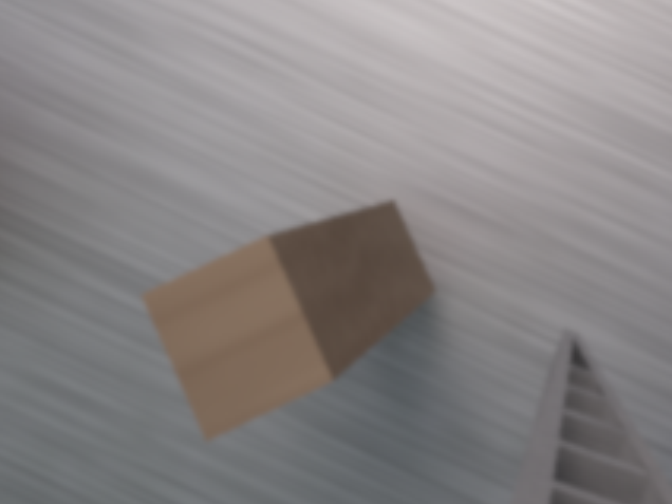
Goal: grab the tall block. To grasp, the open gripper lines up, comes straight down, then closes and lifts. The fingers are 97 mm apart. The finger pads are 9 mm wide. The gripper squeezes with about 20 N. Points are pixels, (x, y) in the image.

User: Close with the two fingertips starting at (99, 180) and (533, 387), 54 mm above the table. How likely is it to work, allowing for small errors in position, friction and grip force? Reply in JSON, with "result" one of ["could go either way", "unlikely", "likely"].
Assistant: {"result": "likely"}
